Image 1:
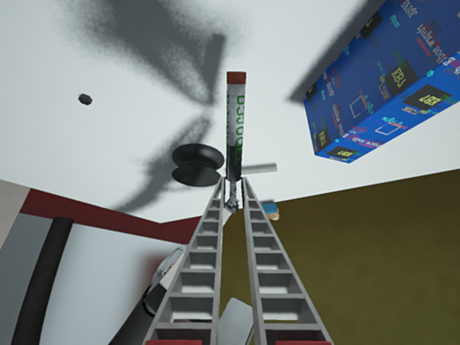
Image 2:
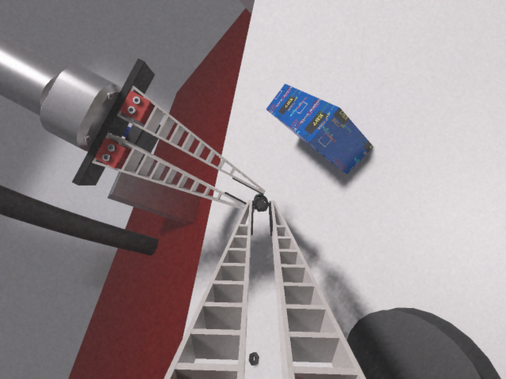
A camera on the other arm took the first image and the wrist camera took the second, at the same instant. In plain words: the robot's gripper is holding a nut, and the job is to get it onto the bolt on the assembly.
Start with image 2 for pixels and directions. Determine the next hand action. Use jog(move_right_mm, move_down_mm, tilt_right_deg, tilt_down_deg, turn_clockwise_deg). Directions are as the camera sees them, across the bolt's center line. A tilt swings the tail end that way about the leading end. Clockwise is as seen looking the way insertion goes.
jog(0.0, -0.1, 0, 0, 0)
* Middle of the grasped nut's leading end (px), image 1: (232, 204)
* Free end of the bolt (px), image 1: (232, 203)
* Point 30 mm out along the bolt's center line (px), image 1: (231, 231)
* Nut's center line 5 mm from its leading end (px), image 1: (232, 209)
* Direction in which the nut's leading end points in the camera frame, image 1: [0.02, -0.89, -0.45]
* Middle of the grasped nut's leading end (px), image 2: (261, 204)
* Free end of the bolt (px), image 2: (261, 203)
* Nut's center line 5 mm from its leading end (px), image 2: (261, 204)
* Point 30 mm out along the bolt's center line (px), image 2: (262, 206)
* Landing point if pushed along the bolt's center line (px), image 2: (261, 204)
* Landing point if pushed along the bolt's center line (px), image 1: (232, 203)
